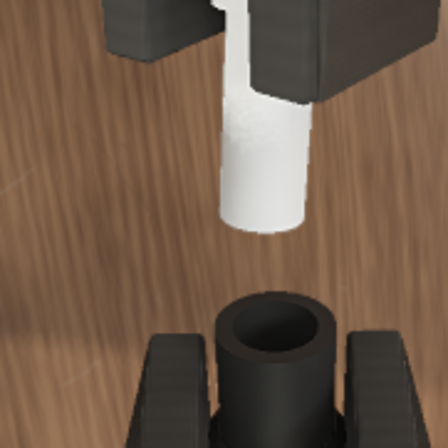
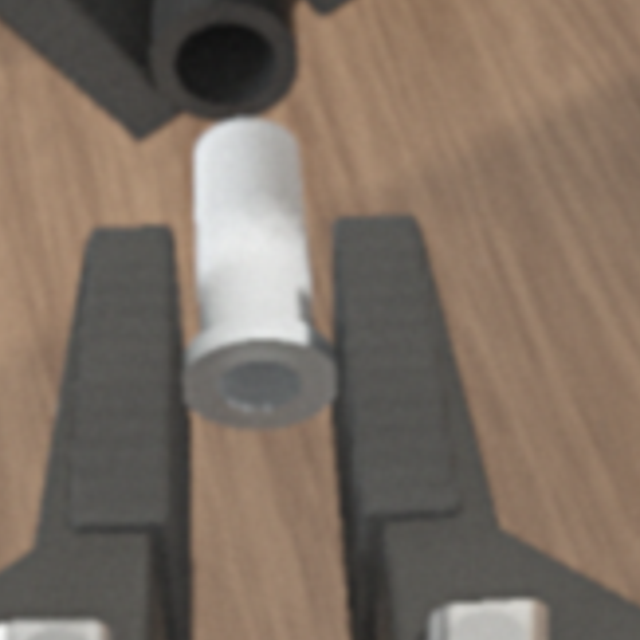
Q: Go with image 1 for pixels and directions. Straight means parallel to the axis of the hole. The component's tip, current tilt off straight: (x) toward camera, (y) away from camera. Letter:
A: x
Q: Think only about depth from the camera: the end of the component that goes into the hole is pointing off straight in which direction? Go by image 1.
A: Toward the camera
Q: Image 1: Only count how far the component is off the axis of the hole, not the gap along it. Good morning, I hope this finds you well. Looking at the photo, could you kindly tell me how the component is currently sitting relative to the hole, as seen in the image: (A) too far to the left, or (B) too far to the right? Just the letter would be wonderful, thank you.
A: A
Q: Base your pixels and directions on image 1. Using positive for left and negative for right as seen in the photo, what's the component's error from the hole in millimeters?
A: +1 mm
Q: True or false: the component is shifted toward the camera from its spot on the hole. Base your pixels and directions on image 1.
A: False
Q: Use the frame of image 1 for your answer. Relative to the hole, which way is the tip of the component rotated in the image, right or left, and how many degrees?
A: Left, 4 degrees
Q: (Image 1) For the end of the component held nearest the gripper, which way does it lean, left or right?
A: right
